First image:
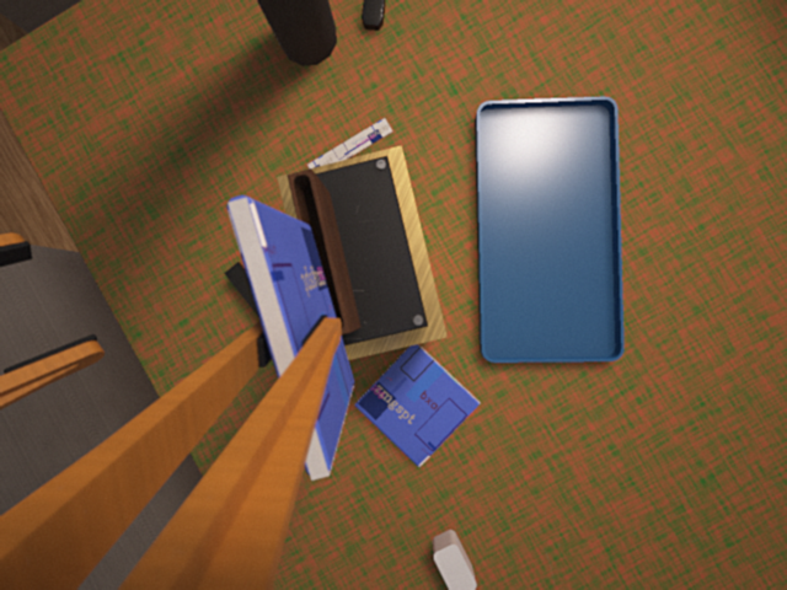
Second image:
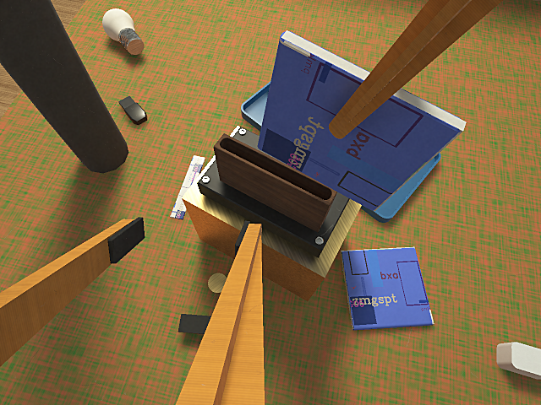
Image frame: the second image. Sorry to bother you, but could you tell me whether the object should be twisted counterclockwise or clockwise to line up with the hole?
Clockwise

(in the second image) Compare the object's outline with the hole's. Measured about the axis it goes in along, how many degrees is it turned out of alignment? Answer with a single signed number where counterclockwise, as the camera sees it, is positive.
+2 degrees

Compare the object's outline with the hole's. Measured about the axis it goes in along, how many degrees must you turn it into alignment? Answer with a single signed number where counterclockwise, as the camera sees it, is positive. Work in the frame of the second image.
-2 degrees

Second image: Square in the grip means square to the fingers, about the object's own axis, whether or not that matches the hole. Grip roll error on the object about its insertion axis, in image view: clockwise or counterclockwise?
counterclockwise

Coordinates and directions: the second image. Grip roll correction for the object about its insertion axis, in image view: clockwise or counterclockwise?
clockwise

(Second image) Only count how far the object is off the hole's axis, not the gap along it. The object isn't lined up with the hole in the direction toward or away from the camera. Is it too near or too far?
Too near

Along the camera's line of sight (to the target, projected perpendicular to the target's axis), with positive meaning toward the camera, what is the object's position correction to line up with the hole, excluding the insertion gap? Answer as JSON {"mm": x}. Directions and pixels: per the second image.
{"mm": -9.0}

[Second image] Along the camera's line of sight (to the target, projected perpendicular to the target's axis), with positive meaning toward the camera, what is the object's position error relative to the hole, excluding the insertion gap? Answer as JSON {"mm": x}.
{"mm": 9.0}

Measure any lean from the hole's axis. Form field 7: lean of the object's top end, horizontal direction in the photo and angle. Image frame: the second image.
Right, 7°

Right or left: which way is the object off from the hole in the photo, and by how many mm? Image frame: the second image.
Right, 27.5 mm
